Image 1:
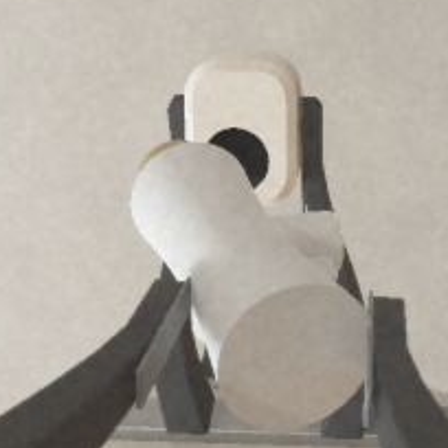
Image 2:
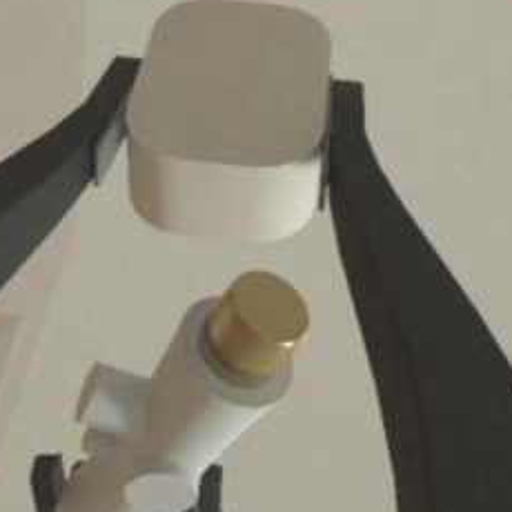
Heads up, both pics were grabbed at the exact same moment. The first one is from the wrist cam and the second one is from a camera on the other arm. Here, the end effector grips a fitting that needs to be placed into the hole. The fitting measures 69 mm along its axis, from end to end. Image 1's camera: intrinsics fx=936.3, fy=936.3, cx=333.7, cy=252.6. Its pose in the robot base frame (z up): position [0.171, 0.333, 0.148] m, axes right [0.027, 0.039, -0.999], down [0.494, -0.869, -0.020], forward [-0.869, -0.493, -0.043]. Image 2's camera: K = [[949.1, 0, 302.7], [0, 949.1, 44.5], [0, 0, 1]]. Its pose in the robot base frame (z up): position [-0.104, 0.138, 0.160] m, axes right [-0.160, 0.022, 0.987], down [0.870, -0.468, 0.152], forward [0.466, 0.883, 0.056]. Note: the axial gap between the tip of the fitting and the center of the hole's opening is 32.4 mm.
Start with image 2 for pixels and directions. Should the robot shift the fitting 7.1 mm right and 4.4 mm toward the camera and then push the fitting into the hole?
No. That move goes the wrong way. Tilt the fitting's tail end 25° right and 5° away from the camera, pivoting on its tip. Move the fitting 7.1 mm left and 4.4 mm toward the camera. Then slide it straight in.
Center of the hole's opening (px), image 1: (235, 161)
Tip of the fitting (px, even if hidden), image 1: (175, 176)
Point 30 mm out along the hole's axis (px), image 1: (214, 197)
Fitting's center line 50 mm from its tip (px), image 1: (253, 292)
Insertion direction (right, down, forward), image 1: [0.04, -0.33, 0.94]
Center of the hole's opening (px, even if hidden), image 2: (233, 186)
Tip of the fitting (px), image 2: (271, 305)
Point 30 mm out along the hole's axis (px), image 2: (227, 316)
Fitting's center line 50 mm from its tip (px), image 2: (147, 464)
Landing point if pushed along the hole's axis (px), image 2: (284, 167)
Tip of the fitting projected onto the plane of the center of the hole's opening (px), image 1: (205, 139)
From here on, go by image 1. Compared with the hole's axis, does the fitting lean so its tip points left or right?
Left
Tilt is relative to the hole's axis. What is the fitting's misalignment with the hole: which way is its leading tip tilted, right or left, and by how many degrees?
Left, 24 degrees
